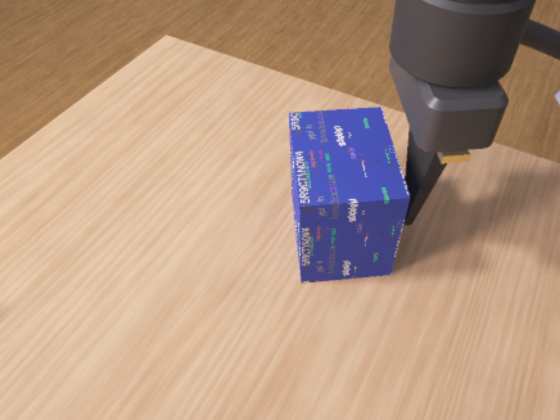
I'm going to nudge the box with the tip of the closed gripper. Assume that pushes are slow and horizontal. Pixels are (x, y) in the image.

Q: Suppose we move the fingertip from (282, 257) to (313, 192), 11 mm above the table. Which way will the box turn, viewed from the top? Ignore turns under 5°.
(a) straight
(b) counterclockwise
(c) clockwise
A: c
